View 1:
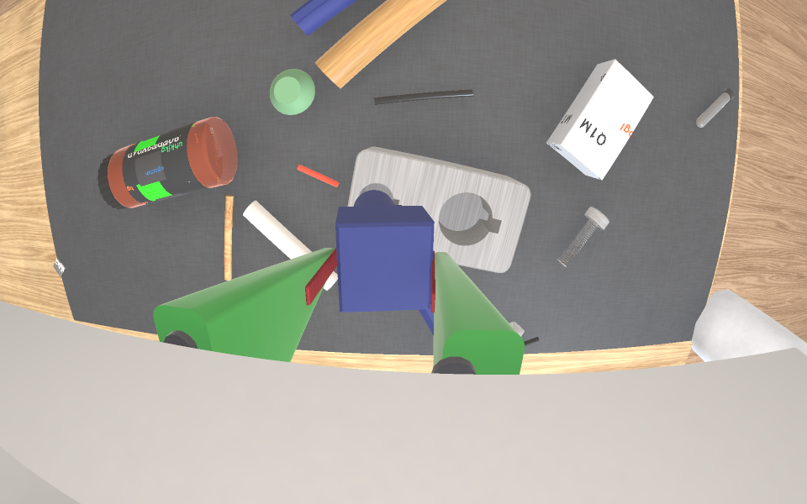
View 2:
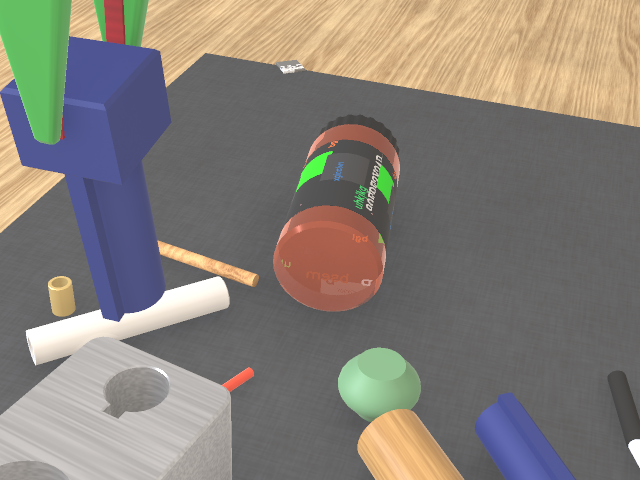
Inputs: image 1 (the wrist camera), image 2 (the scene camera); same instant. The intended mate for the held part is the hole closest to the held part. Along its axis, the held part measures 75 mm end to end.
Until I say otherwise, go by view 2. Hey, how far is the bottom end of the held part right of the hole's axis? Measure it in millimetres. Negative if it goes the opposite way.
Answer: 1.4

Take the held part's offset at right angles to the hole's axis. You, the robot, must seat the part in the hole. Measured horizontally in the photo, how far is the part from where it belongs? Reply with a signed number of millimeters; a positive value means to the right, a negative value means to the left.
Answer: +1.4 mm

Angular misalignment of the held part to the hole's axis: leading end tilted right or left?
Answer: right

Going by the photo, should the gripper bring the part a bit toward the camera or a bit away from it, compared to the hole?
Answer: A bit away from the camera, 4.6 mm.

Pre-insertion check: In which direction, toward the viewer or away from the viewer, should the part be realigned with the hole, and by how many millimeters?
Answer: Away from the viewer, 4.6 mm

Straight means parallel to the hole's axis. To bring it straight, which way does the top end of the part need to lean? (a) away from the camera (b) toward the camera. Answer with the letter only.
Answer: a

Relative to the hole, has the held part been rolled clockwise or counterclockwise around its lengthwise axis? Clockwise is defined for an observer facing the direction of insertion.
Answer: counterclockwise

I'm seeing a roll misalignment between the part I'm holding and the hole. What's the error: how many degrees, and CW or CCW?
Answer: 11° CCW
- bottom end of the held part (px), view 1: (373, 210)
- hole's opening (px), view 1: (375, 200)
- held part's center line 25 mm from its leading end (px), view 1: (376, 224)
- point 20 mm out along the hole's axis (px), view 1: (372, 207)
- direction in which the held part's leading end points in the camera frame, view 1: [-0.12, -0.34, 0.93]
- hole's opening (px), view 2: (137, 387)
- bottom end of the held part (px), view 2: (132, 289)
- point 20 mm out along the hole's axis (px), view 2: (132, 342)
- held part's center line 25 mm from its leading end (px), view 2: (117, 225)
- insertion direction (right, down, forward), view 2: [-0.04, 0.82, 0.56]
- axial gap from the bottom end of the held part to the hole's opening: 44.6 mm
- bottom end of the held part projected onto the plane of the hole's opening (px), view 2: (142, 396)
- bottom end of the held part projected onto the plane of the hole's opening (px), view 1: (381, 194)
